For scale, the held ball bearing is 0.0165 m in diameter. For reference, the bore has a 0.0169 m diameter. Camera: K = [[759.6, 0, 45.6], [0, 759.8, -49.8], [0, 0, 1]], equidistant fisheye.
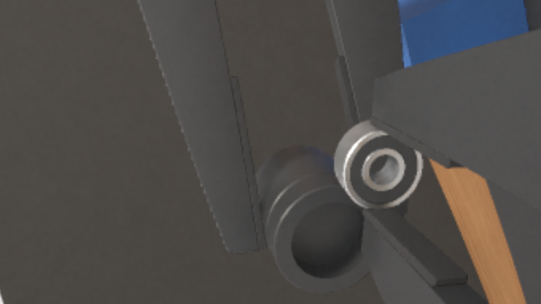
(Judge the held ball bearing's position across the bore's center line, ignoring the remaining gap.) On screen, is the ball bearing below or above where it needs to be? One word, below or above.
above
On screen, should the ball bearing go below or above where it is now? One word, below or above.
below
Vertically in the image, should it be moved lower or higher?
Lower
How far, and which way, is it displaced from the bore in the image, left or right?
7.4 mm right
